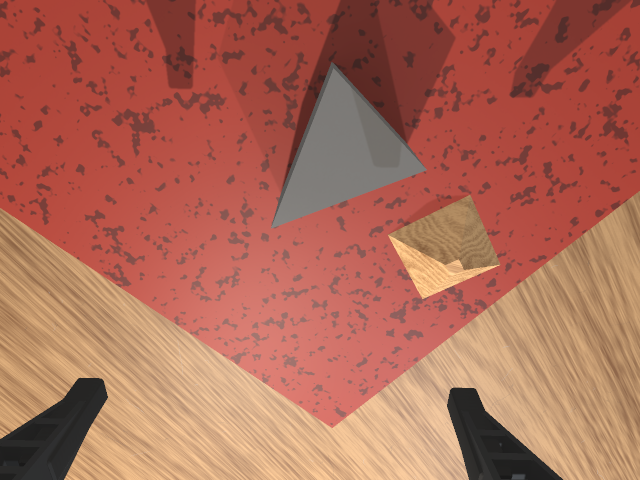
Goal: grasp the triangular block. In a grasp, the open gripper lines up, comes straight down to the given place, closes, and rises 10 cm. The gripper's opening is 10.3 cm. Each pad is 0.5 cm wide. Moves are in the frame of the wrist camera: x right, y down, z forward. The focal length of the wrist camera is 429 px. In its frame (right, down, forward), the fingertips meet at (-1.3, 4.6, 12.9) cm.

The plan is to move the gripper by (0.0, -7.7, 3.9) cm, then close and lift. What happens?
It's held firmly, and lifts cleanly.

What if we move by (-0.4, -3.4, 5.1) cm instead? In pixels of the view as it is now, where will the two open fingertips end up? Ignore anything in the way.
(156, 264) and (402, 271)

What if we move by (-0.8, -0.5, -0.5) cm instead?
(69, 375) and (425, 385)

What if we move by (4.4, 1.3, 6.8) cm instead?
(274, 366) and (498, 371)

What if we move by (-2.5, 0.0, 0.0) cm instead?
(24, 388) and (365, 396)

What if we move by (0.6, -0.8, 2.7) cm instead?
(159, 339) and (441, 347)

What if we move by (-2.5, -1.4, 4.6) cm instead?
(101, 314) and (353, 321)
